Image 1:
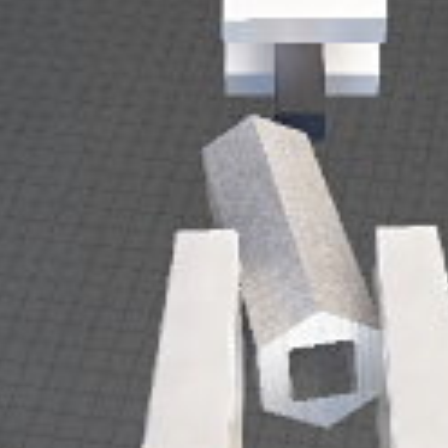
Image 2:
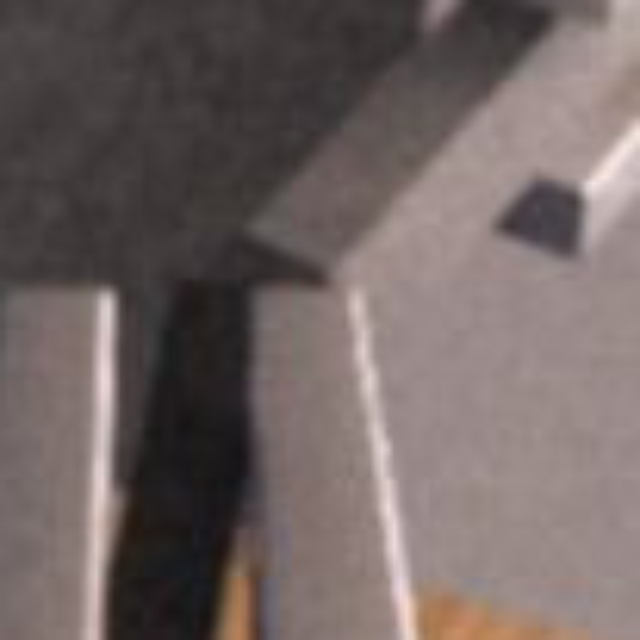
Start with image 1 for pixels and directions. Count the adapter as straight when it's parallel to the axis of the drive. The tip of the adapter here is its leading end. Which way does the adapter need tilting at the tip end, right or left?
Right
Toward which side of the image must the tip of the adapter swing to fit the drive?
Right
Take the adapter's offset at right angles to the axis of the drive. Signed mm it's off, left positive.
5.5 mm
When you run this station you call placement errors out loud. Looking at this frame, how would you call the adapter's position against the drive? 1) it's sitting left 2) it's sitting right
1
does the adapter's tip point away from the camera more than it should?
yes
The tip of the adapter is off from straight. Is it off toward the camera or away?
away
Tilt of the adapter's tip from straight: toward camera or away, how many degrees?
Away, 28°
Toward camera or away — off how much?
3.6 mm toward the camera.
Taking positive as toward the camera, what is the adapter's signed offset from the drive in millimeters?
+3.6 mm
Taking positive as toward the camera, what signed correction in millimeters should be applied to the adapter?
-3.6 mm
